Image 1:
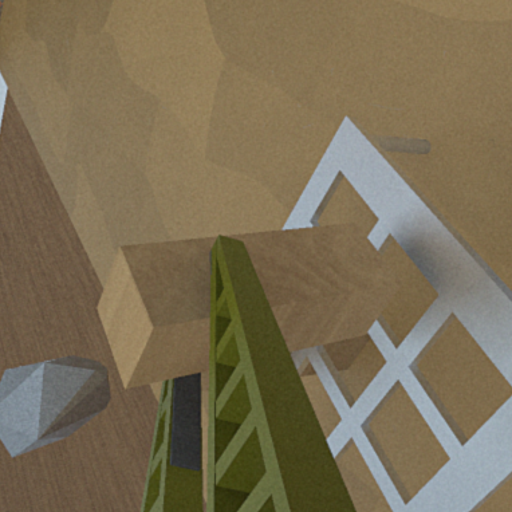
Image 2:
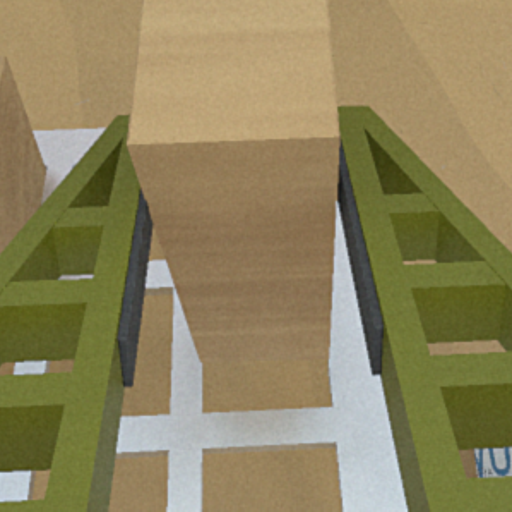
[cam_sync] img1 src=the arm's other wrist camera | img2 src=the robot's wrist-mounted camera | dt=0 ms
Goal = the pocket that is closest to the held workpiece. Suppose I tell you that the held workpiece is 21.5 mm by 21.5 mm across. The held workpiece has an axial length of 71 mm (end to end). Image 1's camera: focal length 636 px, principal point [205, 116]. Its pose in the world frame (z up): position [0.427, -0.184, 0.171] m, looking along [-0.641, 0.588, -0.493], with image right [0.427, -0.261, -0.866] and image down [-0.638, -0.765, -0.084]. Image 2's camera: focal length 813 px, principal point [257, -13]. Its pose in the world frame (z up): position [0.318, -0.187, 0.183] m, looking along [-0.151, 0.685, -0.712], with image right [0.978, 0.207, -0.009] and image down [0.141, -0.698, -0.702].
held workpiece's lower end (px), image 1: [361, 278]
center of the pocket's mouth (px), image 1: [393, 290]
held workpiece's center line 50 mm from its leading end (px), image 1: [205, 303]
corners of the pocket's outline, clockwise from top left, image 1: [389, 232], [439, 294], [396, 349], [353, 286]
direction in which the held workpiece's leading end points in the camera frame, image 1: [0.86, 0.01, 0.51]
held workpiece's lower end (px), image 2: [263, 296]
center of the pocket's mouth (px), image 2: [264, 343]
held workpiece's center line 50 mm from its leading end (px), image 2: [245, 151]
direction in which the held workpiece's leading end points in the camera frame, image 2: [0.05, 0.66, 0.75]
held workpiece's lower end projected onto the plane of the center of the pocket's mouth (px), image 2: [263, 316]
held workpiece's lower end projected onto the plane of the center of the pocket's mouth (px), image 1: [383, 276]
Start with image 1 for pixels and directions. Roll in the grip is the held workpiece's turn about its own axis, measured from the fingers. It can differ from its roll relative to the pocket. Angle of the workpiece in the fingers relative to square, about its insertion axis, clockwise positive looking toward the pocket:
+2°
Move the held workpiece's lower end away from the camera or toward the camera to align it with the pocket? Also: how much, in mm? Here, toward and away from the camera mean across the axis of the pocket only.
toward, 2.9 mm
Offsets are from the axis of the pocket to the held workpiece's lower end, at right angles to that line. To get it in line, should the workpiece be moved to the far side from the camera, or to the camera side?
To the camera side, 2.9 mm.
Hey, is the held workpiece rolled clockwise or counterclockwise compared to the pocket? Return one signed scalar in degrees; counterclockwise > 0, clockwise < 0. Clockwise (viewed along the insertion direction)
-2
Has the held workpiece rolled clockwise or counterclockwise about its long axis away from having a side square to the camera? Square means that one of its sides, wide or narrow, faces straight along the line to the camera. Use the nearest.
counterclockwise
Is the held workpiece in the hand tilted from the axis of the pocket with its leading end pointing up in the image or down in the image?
up
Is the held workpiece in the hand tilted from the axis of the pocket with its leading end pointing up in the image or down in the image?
up
